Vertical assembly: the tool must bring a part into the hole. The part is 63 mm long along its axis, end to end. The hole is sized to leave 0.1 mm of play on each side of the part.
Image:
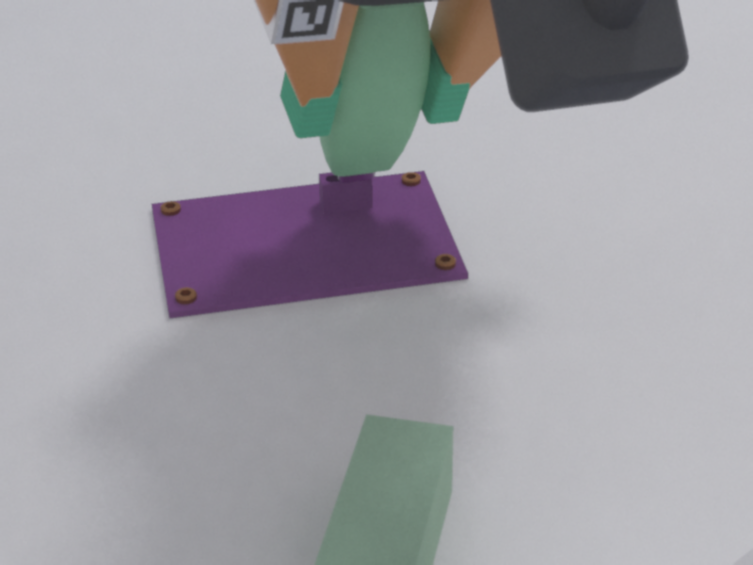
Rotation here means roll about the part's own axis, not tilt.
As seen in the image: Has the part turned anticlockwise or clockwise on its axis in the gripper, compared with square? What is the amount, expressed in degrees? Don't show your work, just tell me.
0°
